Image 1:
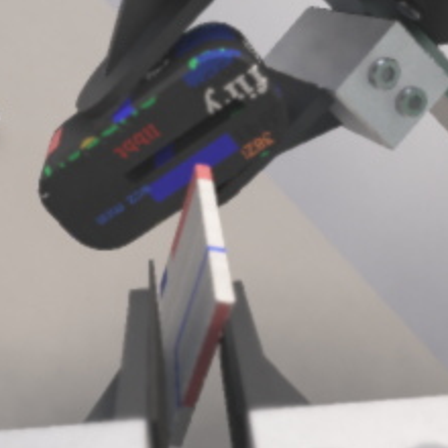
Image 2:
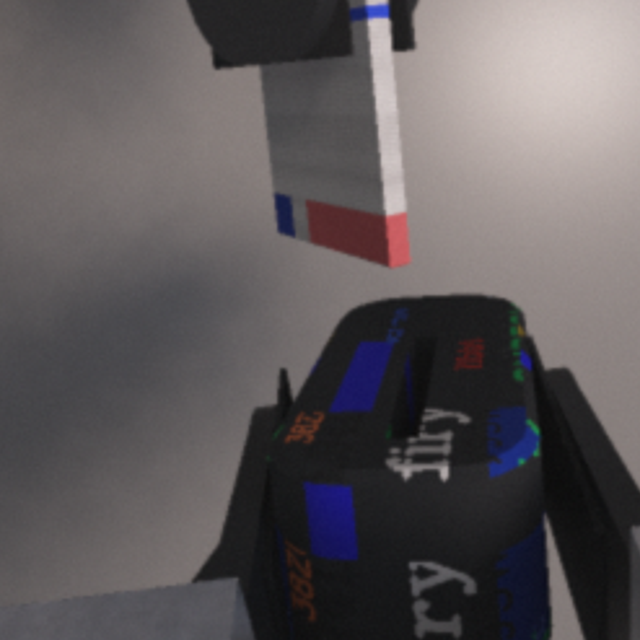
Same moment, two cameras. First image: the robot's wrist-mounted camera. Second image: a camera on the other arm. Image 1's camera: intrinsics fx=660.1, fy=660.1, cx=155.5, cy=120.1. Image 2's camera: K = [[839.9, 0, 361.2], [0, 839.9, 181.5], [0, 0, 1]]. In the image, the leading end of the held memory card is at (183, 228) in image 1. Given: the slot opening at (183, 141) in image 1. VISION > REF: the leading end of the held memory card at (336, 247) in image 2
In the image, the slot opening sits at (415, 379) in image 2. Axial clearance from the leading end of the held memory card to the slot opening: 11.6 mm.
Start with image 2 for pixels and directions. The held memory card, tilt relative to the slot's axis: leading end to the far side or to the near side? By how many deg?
0°

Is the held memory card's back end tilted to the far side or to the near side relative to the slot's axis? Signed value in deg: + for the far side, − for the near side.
0

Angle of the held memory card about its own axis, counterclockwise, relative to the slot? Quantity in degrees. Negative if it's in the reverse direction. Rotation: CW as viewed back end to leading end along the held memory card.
39

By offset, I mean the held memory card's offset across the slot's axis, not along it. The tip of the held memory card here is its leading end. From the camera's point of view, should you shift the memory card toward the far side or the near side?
The near side

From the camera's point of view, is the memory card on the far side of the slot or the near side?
The far side

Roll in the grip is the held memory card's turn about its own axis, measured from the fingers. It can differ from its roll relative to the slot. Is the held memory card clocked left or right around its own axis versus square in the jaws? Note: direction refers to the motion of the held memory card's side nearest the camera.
Left

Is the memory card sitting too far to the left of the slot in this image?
Yes

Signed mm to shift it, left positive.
-6 mm
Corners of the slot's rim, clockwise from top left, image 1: (123, 174), (237, 95), (246, 107), (132, 185)
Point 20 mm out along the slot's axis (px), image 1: (191, 202)
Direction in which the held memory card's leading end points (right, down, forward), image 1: [-0.02, -0.41, 0.91]
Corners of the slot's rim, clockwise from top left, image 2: (413, 336), (438, 335), (419, 438), (385, 438)
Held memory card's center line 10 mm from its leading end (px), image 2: (326, 149)
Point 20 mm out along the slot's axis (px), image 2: (397, 168)
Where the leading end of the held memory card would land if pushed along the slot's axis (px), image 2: (347, 357)
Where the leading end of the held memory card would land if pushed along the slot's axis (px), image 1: (179, 191)
